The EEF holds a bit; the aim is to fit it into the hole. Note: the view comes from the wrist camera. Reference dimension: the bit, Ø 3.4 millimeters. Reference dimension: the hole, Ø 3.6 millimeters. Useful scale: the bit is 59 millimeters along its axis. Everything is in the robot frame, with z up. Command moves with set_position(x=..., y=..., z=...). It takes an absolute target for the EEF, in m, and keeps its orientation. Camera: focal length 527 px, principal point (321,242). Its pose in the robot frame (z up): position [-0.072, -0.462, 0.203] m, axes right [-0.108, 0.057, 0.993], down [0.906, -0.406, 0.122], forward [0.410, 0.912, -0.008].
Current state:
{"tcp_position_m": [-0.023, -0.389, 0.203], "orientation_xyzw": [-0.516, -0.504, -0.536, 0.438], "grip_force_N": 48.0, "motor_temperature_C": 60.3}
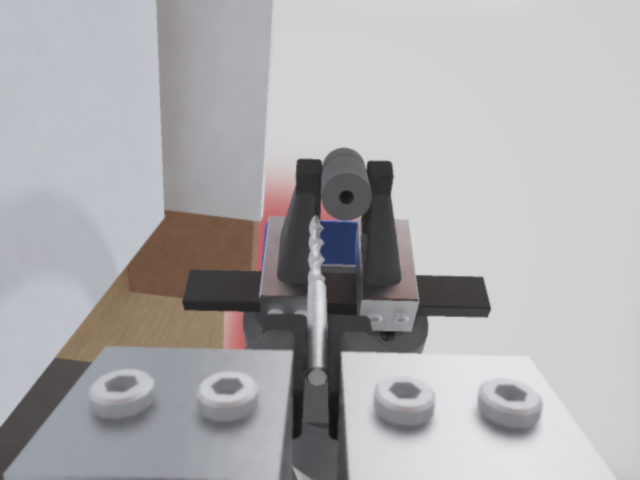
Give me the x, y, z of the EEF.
[-0.023, -0.389, 0.203]

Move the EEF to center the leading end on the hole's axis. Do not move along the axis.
set_position(x=-0.030, y=-0.389, z=0.210)

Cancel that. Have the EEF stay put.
set_position(x=-0.023, y=-0.389, z=0.203)

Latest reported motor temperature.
60.3 C
